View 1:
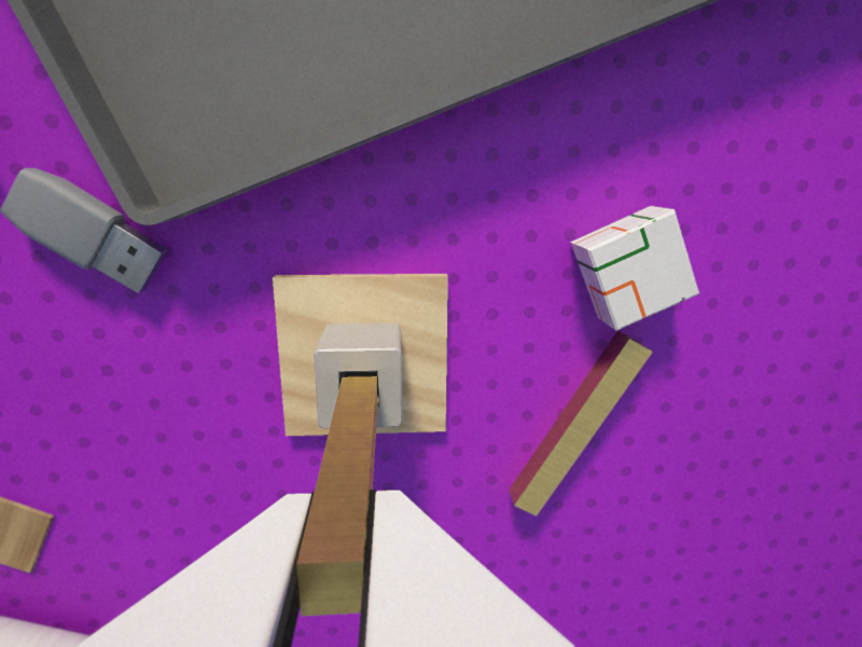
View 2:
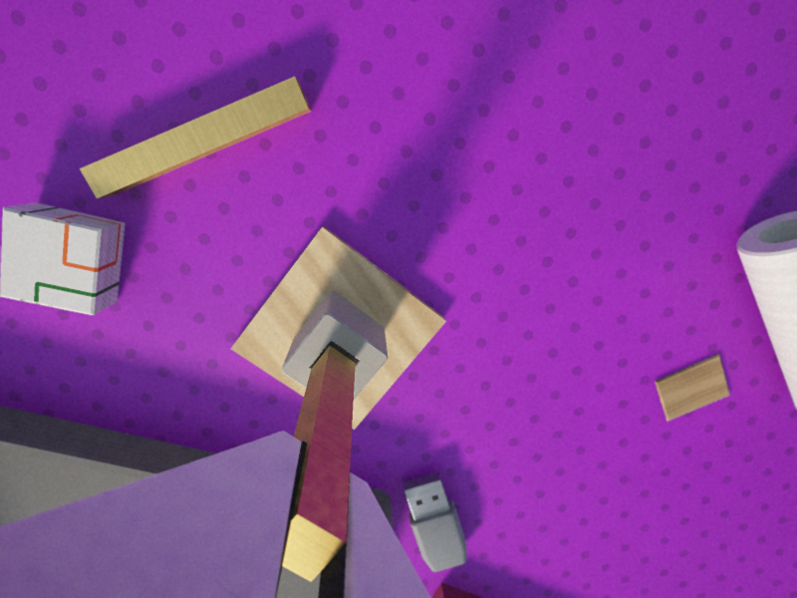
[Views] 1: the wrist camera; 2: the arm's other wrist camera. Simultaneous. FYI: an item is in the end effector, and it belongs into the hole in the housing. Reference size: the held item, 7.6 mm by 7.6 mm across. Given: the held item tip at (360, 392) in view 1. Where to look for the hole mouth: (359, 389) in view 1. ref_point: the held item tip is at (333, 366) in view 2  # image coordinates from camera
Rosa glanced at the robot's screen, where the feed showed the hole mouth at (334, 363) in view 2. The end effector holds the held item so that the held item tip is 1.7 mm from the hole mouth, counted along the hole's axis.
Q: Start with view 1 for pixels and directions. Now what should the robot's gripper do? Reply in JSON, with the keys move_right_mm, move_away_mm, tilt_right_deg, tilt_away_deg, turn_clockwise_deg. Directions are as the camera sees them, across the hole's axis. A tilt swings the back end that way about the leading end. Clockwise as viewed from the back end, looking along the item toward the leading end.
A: {"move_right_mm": -0.3, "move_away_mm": 0.1, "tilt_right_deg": 0, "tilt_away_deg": 0, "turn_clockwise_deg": 0}
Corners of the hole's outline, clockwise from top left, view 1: (338, 372), (377, 371), (378, 406), (340, 407)
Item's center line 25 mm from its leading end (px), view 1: (351, 450)
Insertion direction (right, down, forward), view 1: [-0.07, -0.28, 0.96]
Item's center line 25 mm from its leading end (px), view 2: (324, 420)
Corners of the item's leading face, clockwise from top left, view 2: (329, 345), (355, 363), (336, 386), (311, 368)
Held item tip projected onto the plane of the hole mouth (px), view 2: (333, 363)
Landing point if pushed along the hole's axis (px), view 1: (360, 389)
